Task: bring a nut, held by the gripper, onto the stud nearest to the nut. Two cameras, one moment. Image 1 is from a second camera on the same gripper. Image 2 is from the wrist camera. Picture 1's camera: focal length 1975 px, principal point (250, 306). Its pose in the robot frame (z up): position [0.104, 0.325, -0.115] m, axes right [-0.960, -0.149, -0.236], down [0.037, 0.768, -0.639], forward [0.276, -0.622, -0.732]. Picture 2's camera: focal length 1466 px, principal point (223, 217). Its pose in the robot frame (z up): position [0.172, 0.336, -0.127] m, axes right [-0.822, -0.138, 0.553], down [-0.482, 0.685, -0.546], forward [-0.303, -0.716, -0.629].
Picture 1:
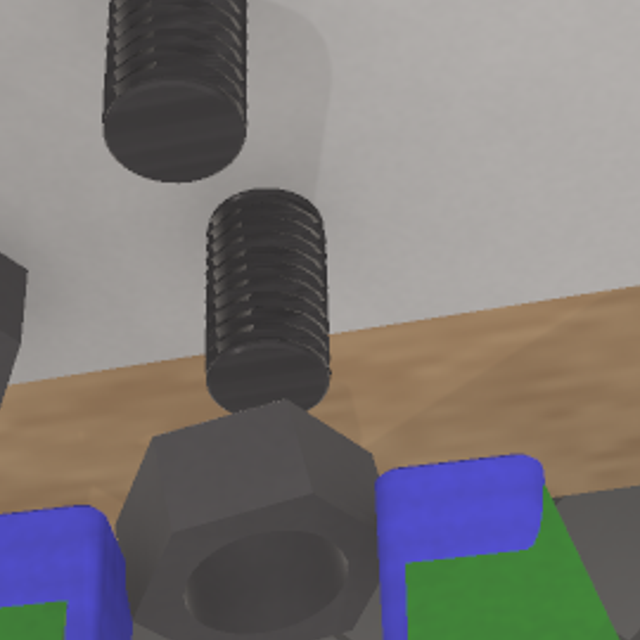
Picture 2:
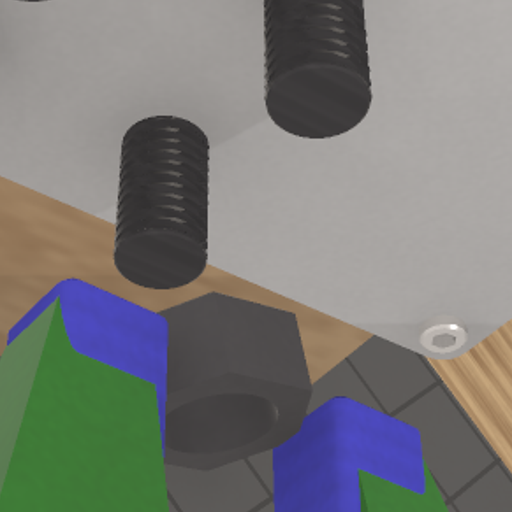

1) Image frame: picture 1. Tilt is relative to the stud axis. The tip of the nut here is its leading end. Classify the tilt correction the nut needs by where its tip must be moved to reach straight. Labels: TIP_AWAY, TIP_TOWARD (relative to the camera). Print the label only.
TIP_TOWARD
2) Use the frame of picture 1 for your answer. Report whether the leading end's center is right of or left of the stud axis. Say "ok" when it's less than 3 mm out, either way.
ok
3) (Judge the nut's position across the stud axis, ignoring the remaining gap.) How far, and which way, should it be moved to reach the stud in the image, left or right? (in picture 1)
1.5 mm right
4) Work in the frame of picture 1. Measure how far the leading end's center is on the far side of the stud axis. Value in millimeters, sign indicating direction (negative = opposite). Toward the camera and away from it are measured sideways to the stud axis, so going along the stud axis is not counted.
-6.7
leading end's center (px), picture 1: (242, 485)
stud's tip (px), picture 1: (267, 385)
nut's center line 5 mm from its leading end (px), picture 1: (259, 556)
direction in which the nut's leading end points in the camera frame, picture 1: [-0.19, -0.70, 0.69]
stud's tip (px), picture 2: (160, 262)
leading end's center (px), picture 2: (202, 343)
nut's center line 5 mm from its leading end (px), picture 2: (213, 402)
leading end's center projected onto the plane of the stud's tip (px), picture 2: (205, 217)
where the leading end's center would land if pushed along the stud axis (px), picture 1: (242, 315)
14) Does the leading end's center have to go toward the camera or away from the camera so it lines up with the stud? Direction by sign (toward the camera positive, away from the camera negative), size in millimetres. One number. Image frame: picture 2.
-5.8
